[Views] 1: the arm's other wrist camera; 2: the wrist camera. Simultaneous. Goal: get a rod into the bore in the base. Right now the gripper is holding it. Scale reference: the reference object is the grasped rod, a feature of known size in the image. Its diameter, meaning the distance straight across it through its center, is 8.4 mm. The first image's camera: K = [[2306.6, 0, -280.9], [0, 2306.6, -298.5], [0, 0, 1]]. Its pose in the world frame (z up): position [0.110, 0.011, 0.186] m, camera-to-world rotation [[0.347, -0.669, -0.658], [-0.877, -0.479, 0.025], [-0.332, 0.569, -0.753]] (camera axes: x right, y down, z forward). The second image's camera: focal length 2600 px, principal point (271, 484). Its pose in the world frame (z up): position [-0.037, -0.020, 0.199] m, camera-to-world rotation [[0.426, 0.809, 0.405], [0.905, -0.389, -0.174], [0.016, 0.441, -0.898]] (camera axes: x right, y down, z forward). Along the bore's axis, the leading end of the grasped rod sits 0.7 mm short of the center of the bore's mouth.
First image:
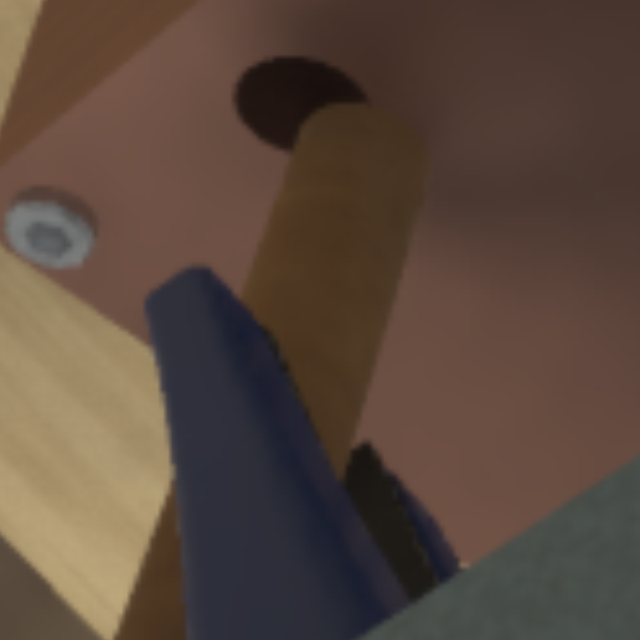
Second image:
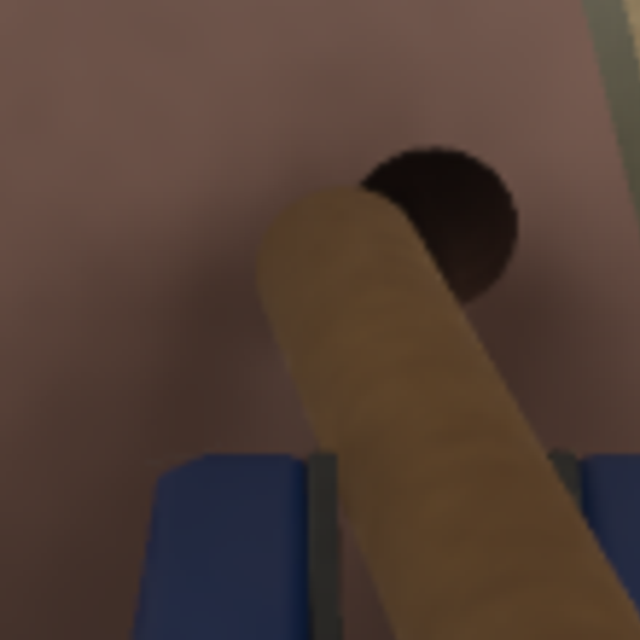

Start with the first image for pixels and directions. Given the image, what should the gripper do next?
Tilt the rod's rear end 6 degrees right and 5 degrees farther from the camera, pivoting on its tip. Shift the rod 4 mm left and 2 mm closer to the camera. Then slide it straight in.
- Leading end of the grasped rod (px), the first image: (364, 155)
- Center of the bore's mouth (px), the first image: (302, 107)
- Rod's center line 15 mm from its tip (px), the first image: (311, 314)
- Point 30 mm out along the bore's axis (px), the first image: (224, 493)
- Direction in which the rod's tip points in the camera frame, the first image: [0.42, -0.47, 0.77]
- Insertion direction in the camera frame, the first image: [0.33, -0.57, 0.75]
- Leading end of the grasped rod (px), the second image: (338, 267)
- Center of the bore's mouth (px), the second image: (430, 230)
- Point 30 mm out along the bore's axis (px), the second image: (484, 498)
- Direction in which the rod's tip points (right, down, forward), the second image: [-0.15, -0.43, 0.89]
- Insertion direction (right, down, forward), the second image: [-0.02, -0.44, 0.90]
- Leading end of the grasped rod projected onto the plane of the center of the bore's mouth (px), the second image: (337, 261)
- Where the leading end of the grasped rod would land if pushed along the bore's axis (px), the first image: (365, 148)
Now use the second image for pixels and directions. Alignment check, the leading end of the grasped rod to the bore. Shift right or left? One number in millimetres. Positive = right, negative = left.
+5
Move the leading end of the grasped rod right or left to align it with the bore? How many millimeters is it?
Right, 5 mm
